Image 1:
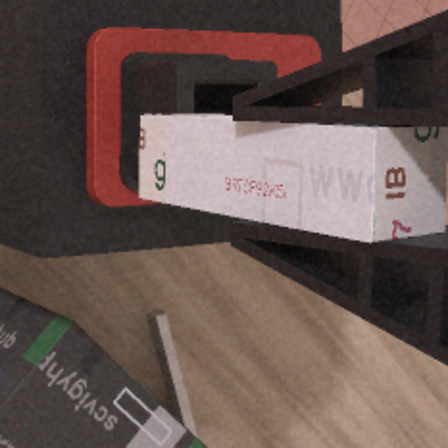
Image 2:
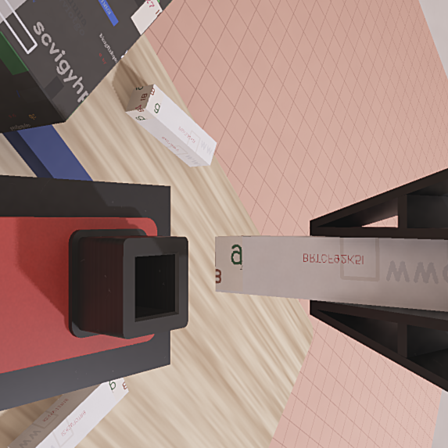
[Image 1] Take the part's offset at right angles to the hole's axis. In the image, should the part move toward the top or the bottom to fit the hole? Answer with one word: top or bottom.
top
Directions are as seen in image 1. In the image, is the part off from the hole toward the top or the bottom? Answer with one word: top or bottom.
bottom
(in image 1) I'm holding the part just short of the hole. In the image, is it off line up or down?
down
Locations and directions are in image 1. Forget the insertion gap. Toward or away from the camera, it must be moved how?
Away from the camera
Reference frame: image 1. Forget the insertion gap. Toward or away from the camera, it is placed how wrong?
Too much toward the camera
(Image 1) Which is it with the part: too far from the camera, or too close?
Too close to the camera, 19.4 mm.
